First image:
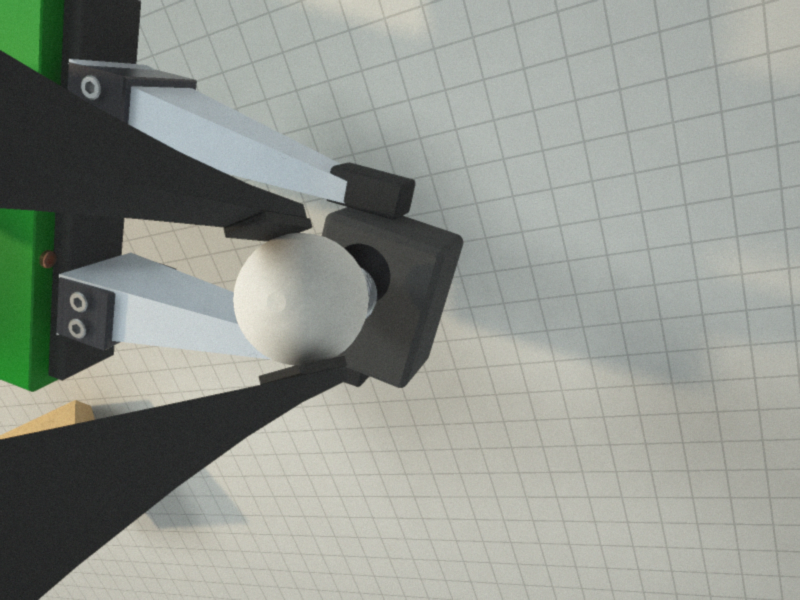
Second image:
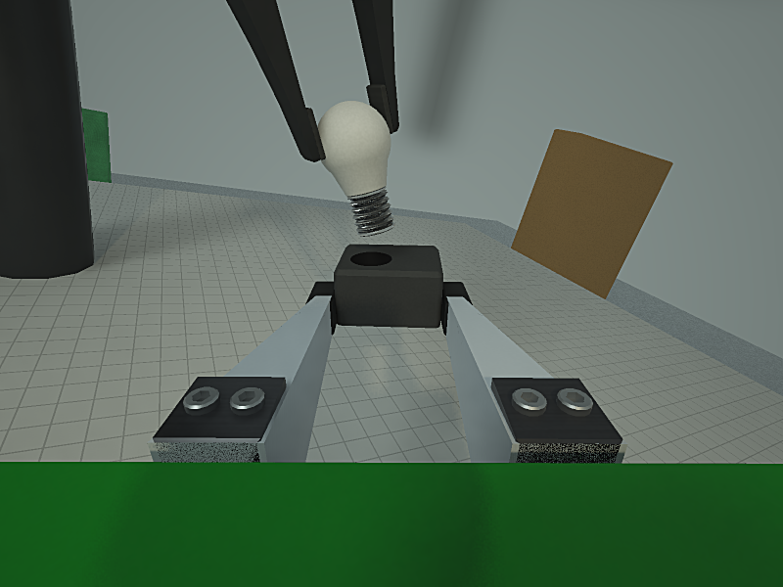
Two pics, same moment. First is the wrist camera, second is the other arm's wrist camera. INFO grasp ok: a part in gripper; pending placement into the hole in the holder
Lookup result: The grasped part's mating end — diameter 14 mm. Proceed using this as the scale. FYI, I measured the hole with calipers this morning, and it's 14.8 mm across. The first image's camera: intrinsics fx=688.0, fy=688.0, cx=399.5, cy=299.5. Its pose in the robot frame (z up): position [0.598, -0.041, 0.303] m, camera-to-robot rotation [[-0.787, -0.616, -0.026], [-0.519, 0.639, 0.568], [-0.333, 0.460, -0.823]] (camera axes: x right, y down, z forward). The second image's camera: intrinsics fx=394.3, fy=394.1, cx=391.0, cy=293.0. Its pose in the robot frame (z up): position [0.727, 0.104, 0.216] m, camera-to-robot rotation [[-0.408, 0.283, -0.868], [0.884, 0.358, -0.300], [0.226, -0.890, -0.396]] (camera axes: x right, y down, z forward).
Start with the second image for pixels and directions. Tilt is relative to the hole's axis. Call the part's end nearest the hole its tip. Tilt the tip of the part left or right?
Left
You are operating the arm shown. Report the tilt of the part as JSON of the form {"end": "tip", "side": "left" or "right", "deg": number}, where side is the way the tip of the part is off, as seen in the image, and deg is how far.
{"end": "tip", "side": "right", "deg": 14}
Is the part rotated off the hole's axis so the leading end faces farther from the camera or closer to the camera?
Closer
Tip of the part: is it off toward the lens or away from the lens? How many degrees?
Toward the lens, 3°
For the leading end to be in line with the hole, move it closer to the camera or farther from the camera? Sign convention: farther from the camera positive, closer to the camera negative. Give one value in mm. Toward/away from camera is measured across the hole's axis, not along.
-1
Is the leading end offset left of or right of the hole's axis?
Right
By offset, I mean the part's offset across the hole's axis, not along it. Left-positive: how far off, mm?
-2 mm
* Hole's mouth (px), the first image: (360, 274)
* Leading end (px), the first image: (348, 294)
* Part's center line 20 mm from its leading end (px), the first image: (318, 297)
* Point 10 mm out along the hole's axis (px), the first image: (344, 284)
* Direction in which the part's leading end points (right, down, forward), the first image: [0.21, -0.04, 0.98]
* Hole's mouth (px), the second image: (371, 258)
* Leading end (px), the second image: (376, 230)
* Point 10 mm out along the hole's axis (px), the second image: (370, 231)
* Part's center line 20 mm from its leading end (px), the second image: (361, 171)
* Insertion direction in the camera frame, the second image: [-0.01, 0.91, 0.42]
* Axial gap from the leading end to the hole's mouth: 10 mm
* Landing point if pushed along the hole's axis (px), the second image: (376, 257)
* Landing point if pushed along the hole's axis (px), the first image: (364, 283)
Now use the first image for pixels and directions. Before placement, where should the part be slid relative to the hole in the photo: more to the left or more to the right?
It should be slid more to the left.
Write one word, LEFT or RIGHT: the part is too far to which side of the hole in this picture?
RIGHT
